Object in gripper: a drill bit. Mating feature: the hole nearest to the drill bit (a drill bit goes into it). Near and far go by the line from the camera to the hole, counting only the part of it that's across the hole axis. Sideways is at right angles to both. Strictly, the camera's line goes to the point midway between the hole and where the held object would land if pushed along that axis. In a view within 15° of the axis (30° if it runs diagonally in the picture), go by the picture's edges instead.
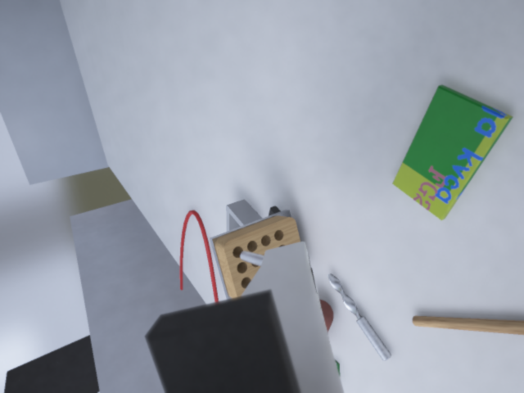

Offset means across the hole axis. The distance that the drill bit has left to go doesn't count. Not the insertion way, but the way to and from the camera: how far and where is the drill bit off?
1.7 mm too close to the camera
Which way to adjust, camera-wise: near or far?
Far.
